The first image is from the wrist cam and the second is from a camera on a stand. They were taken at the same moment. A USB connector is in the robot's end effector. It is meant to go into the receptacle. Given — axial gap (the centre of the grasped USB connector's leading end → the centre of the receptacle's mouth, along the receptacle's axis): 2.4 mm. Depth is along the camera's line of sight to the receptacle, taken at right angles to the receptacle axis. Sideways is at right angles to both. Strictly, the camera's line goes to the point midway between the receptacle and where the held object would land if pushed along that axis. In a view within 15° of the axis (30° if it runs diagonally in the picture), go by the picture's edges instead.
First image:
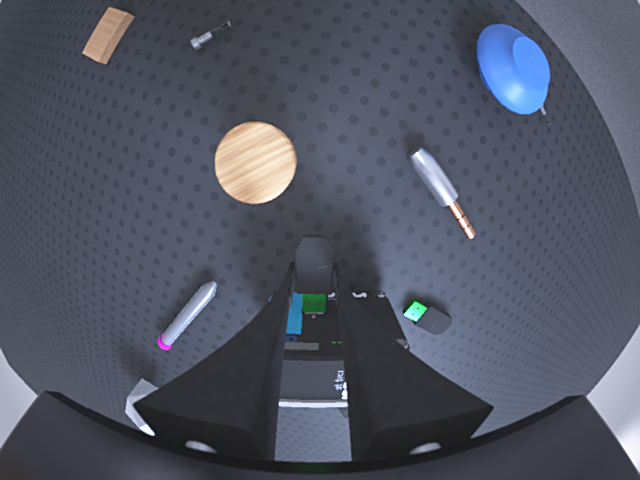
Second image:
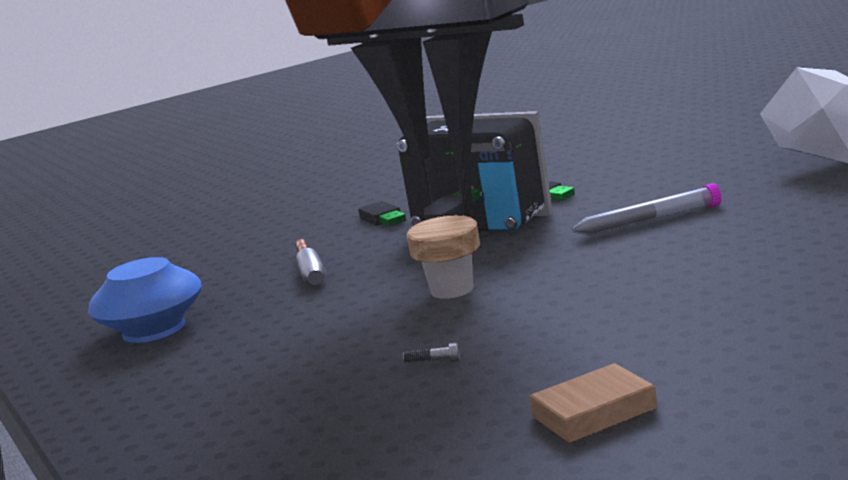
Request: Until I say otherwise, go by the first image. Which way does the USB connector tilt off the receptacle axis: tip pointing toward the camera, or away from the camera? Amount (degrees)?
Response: 0°
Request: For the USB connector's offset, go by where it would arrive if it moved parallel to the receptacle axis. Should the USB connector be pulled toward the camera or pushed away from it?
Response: pushed
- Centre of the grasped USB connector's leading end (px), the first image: (313, 310)
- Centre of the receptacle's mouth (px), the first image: (313, 311)
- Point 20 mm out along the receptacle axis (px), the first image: (314, 278)
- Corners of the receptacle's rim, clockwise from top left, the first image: (302, 308), (325, 308), (325, 313), (302, 313)
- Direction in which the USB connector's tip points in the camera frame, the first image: [-0.02, 0.94, 0.34]
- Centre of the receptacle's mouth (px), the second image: (473, 196)
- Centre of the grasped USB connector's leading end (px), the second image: (470, 193)
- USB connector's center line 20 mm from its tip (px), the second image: (453, 205)
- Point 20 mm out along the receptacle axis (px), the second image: (456, 208)
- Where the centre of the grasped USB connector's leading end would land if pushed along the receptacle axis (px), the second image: (472, 191)
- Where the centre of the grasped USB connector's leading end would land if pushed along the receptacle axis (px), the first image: (313, 314)
